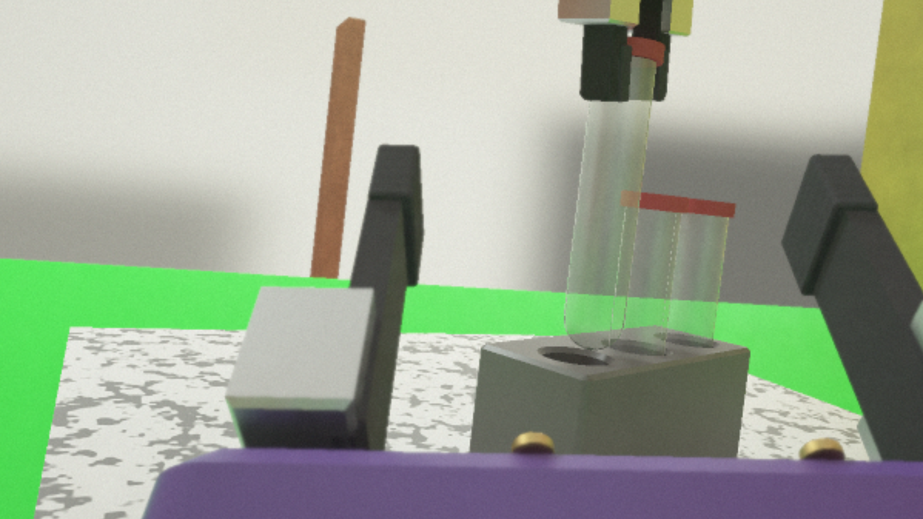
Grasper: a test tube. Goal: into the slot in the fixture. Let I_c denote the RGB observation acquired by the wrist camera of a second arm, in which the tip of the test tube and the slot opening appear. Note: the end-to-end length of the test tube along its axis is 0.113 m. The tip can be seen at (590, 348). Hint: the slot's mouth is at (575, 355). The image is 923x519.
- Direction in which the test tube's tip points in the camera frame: [-0.11, 0.99, 0.04]
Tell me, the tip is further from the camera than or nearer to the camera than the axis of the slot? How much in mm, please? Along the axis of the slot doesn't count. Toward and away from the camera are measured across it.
Unclear from this view: somewhere between 6 mm nearer and 6 mm further. I'd look again from closer, or from another side.
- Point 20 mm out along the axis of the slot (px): (582, 301)
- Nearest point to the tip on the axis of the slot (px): (576, 348)
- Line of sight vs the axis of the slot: 78°
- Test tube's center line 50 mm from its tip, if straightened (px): (606, 214)
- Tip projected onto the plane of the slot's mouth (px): (589, 356)
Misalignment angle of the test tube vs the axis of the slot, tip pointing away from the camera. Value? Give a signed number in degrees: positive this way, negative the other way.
0
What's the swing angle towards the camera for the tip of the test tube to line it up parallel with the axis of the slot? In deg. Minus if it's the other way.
0
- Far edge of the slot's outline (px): (576, 349)
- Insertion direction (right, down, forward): [-0.11, 0.99, 0.04]
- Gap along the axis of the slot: 3 mm
